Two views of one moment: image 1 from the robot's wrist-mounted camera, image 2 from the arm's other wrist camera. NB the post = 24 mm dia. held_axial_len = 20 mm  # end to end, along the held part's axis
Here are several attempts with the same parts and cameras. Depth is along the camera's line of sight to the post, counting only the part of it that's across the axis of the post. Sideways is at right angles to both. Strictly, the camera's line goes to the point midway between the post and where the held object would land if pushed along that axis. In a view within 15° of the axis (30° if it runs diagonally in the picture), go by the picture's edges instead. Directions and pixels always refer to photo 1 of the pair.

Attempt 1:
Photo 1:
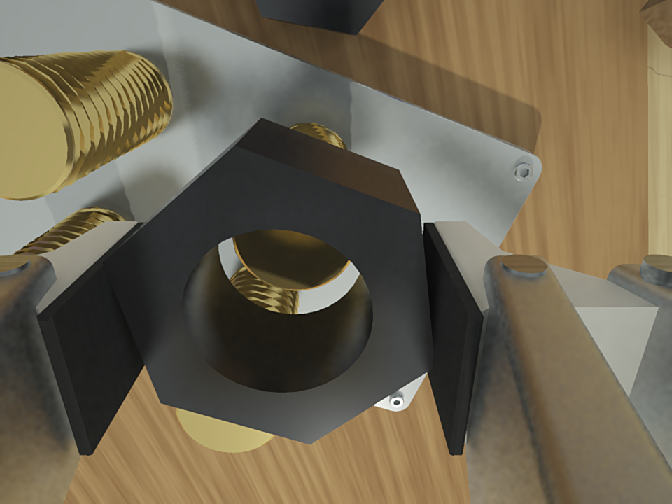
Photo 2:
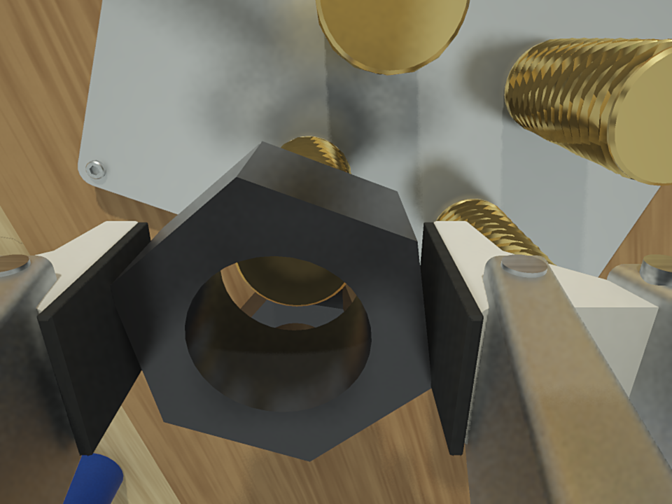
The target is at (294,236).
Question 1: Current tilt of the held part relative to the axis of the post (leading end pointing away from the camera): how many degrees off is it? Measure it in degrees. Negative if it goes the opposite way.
0
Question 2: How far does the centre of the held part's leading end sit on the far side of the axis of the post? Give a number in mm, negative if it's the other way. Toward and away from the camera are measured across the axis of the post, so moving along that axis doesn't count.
0.0
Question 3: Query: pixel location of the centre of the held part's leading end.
(291,251)
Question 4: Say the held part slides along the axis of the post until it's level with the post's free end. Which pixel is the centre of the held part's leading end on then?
(294,236)

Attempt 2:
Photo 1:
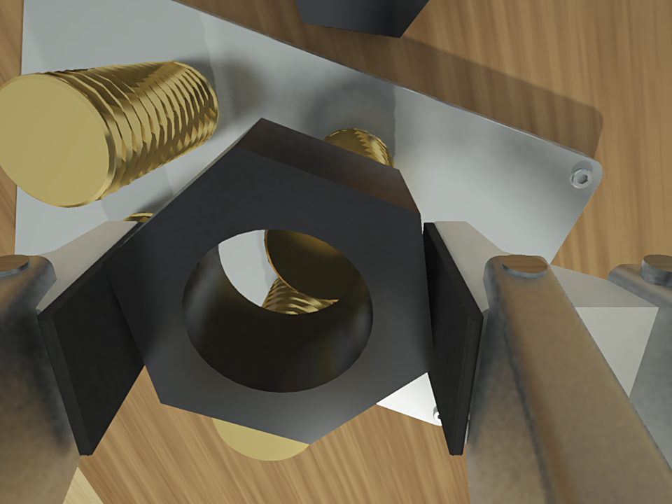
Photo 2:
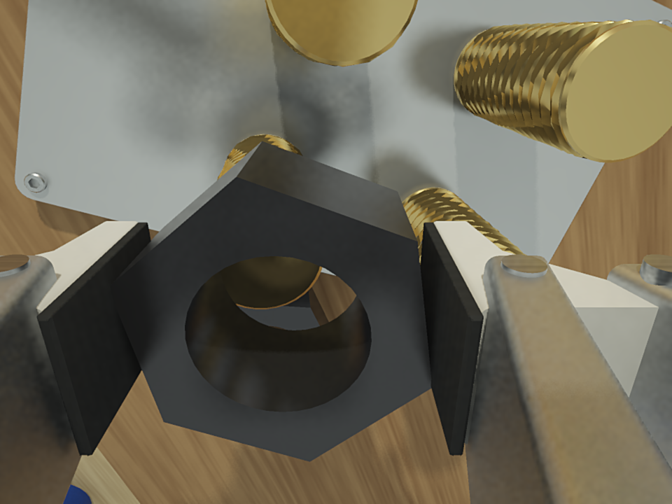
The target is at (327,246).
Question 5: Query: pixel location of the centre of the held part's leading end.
(291,251)
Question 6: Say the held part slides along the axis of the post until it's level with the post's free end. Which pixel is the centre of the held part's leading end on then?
(297,240)

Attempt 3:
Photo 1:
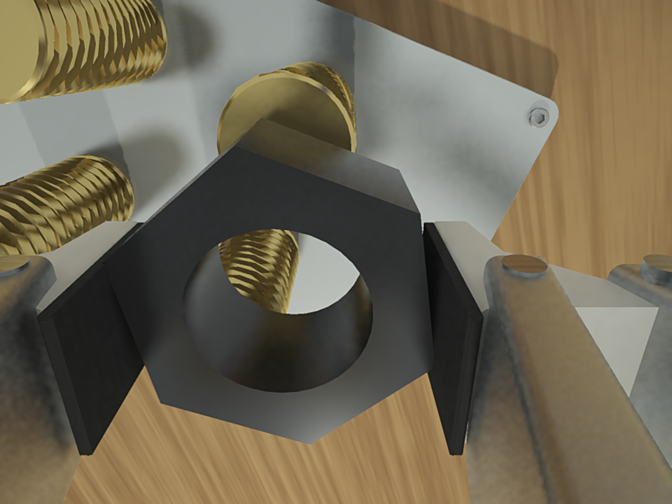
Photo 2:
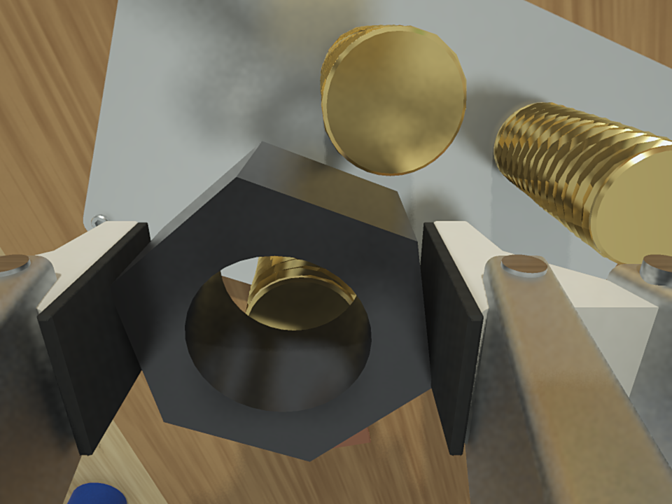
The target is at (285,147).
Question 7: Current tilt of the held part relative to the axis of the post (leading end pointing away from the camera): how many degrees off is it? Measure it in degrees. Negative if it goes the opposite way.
0
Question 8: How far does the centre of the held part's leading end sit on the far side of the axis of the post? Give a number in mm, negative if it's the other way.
14.5
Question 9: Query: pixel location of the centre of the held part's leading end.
(291,251)
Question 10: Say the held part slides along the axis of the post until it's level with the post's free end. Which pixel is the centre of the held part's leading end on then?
(295,239)

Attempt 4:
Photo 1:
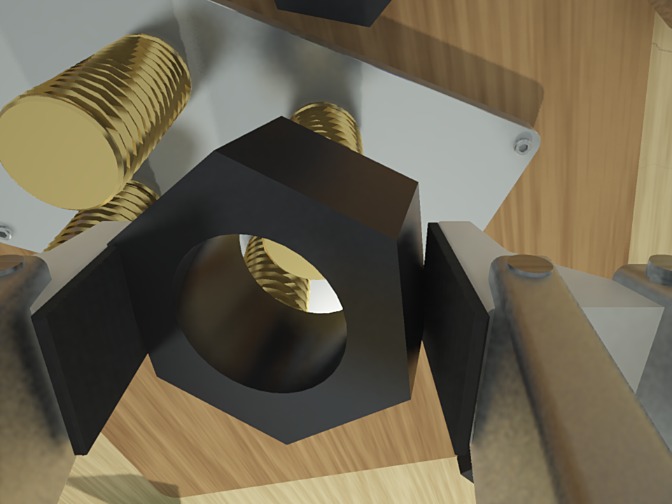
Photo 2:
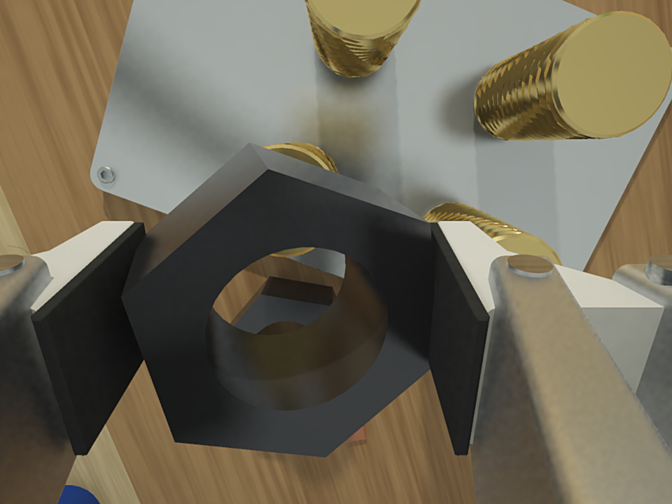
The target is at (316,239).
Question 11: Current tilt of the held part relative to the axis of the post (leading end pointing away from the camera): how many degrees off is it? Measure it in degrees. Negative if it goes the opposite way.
7
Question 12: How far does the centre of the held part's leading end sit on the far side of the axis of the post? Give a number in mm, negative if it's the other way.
-9.6
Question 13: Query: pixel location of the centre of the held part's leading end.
(306,251)
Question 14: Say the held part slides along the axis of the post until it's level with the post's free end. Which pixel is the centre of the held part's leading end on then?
(311,198)

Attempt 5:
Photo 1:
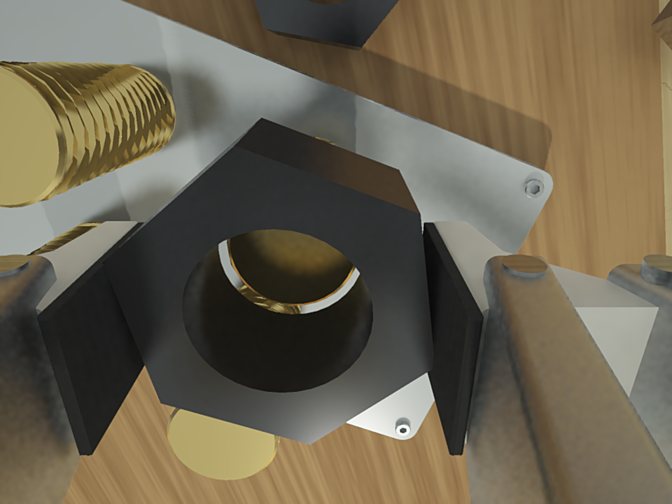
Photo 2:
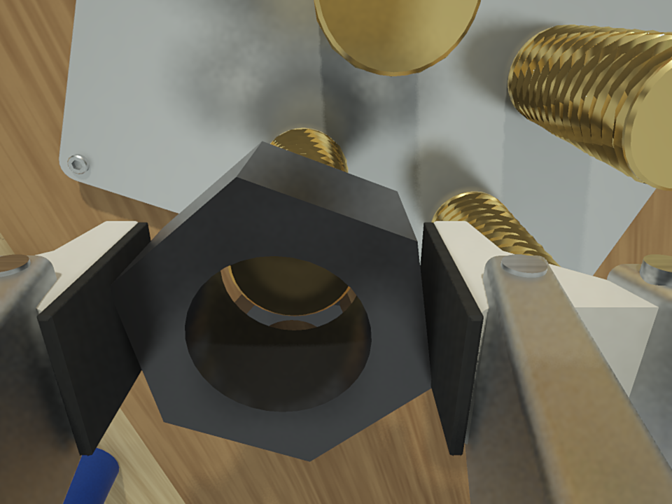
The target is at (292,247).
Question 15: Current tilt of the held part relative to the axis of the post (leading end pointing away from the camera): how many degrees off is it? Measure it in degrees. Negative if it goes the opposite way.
-3
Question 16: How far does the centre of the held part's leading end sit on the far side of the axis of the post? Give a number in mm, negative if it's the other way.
0.0
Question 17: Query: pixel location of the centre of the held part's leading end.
(291,251)
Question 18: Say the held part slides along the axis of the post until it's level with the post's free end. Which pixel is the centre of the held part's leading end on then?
(293,247)

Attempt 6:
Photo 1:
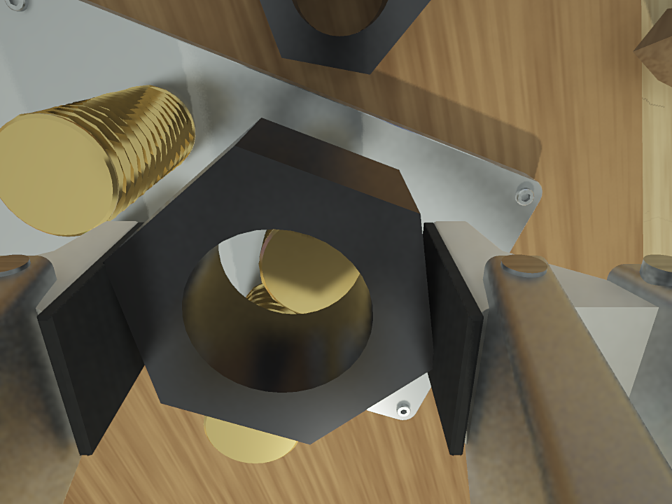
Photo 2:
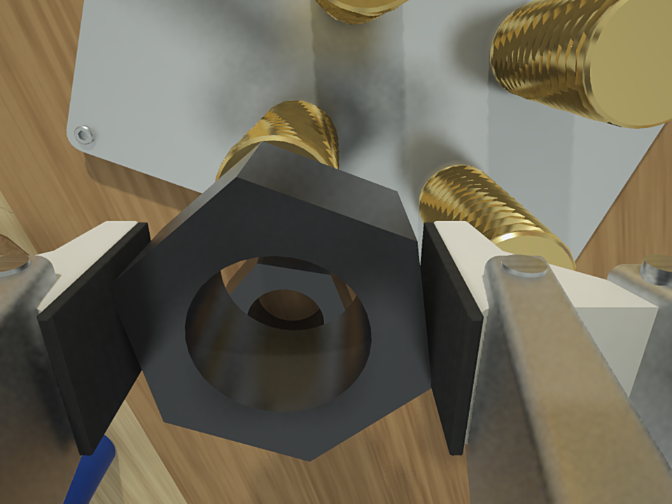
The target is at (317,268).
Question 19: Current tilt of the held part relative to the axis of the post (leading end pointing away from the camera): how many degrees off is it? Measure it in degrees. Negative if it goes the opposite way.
0
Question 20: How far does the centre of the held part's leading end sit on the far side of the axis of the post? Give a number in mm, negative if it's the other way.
-8.2
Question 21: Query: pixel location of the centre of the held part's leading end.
(291,251)
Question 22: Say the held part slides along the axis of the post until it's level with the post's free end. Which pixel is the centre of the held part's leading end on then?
(296,226)
